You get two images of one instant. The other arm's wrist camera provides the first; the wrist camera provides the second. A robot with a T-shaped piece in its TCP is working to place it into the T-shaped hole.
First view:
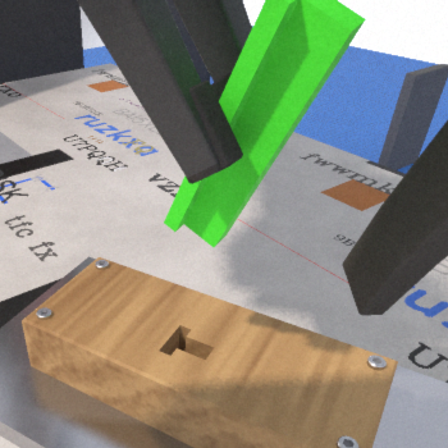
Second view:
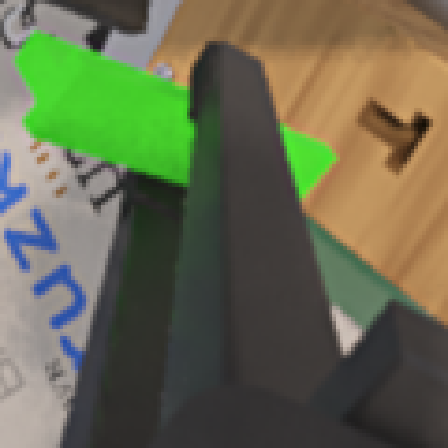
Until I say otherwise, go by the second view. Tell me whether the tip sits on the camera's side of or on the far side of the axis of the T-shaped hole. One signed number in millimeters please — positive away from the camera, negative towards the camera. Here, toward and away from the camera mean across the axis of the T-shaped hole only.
0.0

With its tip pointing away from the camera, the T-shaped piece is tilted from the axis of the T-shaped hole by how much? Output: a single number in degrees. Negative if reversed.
-7

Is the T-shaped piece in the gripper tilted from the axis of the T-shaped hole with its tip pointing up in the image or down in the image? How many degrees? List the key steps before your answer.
Tip at [293, 161]
50 mm back along its center line: [78, 86]
If it were straight, that would be at [130, 215]
The difference has a component of 142.5 px up in the image
At about 6.93 px/mm, that's 142.5 / 6.93 = 20.6 mm
Its tail end leans asin(20.6 / 50) = 24° that way, so its tip points down in the image
So: 24° down
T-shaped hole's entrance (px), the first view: [189, 345]
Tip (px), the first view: [199, 225]
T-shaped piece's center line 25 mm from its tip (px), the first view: [239, 152]
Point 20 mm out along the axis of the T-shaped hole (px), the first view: [193, 294]
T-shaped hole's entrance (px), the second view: [388, 129]
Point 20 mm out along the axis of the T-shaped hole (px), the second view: [347, 143]
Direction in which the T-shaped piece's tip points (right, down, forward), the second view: [0.67, 0.25, 0.70]
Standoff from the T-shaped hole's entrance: 42.6 mm
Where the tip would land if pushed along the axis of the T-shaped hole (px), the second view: [389, 129]
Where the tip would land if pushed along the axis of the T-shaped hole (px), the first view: [189, 345]
